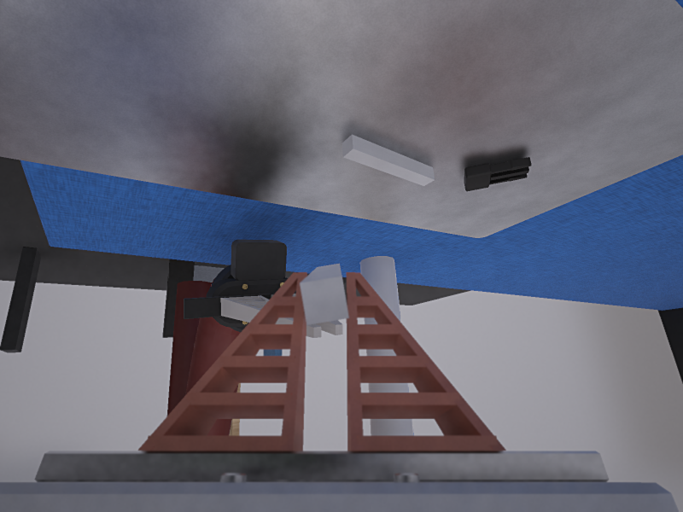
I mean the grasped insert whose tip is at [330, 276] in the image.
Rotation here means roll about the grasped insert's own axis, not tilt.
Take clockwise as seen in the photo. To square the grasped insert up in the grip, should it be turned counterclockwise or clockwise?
Clockwise
